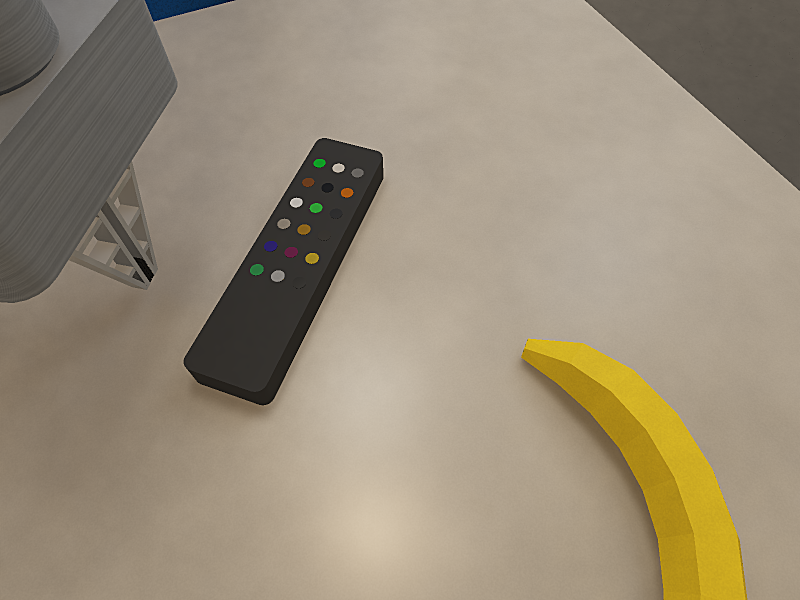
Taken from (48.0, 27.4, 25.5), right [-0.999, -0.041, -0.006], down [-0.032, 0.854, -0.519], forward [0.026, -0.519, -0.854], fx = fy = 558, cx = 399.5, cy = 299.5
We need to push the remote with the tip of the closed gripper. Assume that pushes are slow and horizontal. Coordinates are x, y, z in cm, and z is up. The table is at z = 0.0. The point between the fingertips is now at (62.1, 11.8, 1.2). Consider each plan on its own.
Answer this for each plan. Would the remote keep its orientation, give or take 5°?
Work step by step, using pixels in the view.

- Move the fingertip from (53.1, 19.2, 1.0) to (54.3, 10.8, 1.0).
Center of mass: (297, 256)
Path: (297, 421) to (296, 268)
The line of the push goes through the center of mass.
The fingertip meets that side 65° from head-on, so it slides along it, and the force ends up left of the center of mass.
That turns it clockwise.
Answer: No.

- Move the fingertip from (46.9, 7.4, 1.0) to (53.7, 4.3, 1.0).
Center of mass: (297, 256)
Path: (435, 222) to (321, 178)
Looking along the push, its line passes 5.4 cm right of the center of mass.
Pushing on the right turns it counterclockwise.
Answer: No.

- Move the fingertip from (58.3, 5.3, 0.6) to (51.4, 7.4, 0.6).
Center of mass: (297, 256)
Path: (243, 193) to (357, 224)
Looking along the push, its line passes 3.3 cm left of the center of mass.
Pushing on the left turns it clockwise.
Answer: No.

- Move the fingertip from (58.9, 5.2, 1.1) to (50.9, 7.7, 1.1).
Center of mass: (297, 256)
Path: (230, 185) to (365, 222)
Looking along the push, its line passes 3.2 cm left of the center of mass.
Pushing on the left turns it clockwise.
Answer: No.

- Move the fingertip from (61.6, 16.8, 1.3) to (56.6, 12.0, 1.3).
Center of mass: (297, 256)
Path: (126, 364) to (248, 282)
The line of the push goes through the center of mass.
The fingertip meets that side 61° from head-on, so it slides along it, and the force ends up right of the center of mass.
That turns it counterclockwise.
Answer: No.

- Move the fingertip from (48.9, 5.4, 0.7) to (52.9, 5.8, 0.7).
Center of mass: (297, 256)
Path: (401, 197) to (333, 201)
Looking along the push, its line passes 3.9 cm right of the center of mass.
Pushing on the right turns it counterclockwise.
Answer: No.

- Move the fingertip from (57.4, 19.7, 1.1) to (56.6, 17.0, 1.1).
Center of mass: (297, 256)
Path: (199, 426) to (229, 372)
The line of the push goes through the center of mass.
That leaves almost no lever to turn it.
Answer: Yes.

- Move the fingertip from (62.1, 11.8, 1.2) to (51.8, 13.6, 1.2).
Center of mass: (297, 256)
Path: (145, 278) to (337, 313)
Looking along the push, its line passes 3.2 cm right of the center of mass.
Pushing on the right turns it counterclockwise.
Answer: No.
